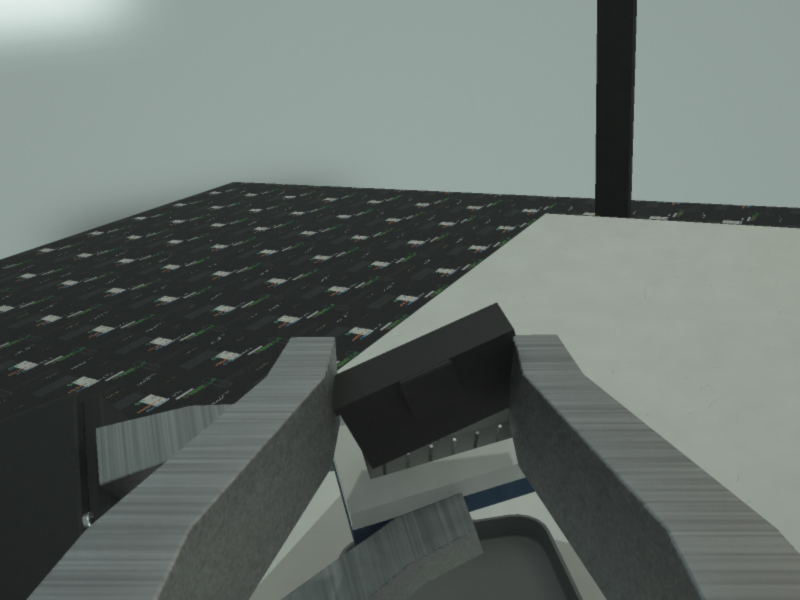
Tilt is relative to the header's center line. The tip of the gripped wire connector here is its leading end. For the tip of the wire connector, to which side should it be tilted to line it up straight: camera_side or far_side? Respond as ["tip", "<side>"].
["tip", "far_side"]
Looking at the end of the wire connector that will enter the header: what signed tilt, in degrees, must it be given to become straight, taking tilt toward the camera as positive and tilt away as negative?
-6°
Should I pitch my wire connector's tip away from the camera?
Yes.
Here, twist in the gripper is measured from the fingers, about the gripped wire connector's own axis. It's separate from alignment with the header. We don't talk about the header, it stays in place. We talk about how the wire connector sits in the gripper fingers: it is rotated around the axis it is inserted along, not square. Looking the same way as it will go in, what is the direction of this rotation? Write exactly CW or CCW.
CCW
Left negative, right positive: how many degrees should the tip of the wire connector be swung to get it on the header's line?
-18°
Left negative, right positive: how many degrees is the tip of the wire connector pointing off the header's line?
18°
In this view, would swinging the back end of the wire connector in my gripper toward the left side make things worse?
Yes
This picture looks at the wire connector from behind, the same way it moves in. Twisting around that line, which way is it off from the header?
Counterclockwise.
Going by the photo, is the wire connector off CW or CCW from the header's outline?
It's off 2° CCW.
